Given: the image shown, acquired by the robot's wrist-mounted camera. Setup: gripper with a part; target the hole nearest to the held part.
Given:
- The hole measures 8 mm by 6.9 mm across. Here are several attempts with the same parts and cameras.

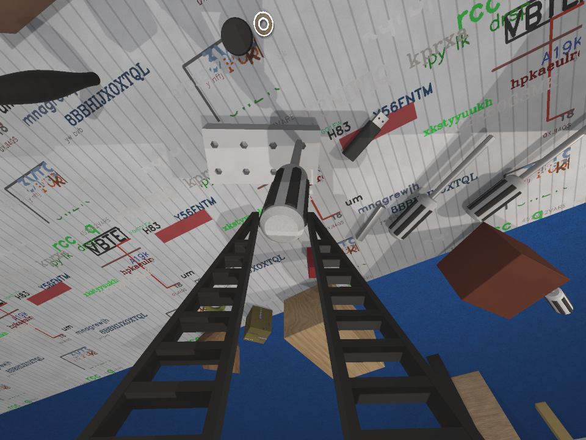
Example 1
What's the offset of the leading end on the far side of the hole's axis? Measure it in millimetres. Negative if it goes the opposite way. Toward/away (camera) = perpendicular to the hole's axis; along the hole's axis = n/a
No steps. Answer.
-4
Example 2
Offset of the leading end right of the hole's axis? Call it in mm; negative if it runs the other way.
-2
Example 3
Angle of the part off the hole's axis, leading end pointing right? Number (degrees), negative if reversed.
+6.3

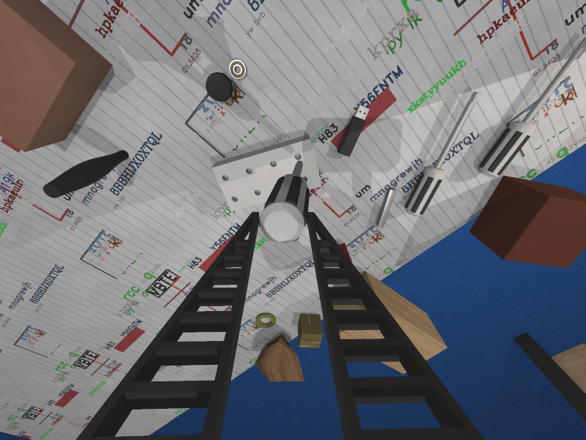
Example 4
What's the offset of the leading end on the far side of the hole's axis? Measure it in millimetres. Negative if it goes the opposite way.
0
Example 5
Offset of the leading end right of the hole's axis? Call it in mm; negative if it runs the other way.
0
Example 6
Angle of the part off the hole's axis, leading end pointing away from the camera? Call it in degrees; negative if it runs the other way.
+6.5
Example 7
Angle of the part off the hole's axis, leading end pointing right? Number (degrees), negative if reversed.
+6.1

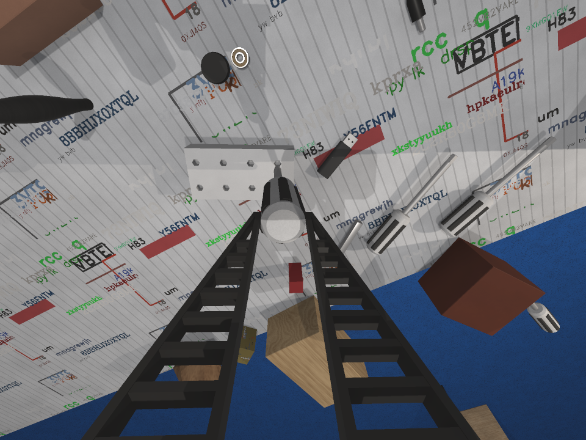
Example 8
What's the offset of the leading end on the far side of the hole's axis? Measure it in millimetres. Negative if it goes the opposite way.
+2
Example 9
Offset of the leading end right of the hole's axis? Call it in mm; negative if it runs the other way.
0
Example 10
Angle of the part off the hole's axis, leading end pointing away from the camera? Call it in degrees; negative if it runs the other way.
+5.7
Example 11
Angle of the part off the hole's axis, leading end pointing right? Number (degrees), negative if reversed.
-2.0
